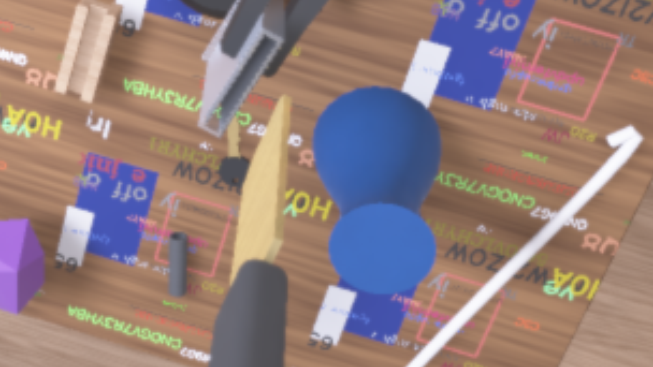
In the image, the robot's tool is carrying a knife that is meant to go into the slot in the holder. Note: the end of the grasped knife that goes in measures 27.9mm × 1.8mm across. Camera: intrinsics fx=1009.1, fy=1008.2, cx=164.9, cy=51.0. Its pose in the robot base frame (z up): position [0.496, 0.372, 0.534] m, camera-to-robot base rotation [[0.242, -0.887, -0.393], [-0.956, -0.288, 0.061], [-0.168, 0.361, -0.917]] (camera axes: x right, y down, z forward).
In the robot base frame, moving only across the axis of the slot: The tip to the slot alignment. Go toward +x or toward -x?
+x
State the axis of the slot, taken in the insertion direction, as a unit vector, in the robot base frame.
[0.01, 0.08, -1.00]
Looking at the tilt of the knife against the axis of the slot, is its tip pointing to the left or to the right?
Right
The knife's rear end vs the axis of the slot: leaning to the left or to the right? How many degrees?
2° left
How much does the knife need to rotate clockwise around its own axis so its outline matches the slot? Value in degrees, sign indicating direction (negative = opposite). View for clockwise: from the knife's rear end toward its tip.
9
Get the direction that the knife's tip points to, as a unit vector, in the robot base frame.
[0.00, 0.03, -1.00]
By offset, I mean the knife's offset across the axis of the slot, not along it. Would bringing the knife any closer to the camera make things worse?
No
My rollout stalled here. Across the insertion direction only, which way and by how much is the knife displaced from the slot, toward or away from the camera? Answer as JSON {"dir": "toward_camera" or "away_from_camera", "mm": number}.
{"dir": "away_from_camera", "mm": 11}
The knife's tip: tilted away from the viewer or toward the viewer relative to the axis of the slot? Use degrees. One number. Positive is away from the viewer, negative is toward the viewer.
1
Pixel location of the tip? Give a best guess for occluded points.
[268, 128]
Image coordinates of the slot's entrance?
[240, 84]
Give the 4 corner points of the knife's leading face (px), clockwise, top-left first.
[279, 98], [282, 99], [256, 157], [253, 156]
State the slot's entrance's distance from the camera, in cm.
25.9 cm
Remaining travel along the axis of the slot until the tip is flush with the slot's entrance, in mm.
2 mm
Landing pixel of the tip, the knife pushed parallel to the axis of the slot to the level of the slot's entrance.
[268, 125]
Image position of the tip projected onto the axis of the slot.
[240, 88]
